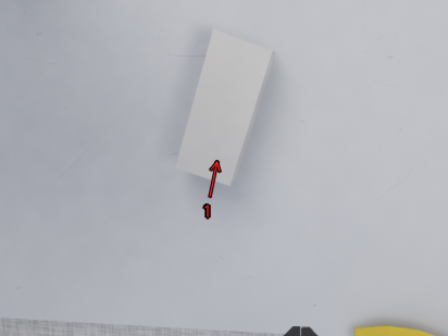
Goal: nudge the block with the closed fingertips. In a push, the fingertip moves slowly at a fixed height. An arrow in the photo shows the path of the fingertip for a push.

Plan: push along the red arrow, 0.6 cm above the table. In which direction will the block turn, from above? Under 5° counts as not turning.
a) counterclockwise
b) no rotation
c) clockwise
b
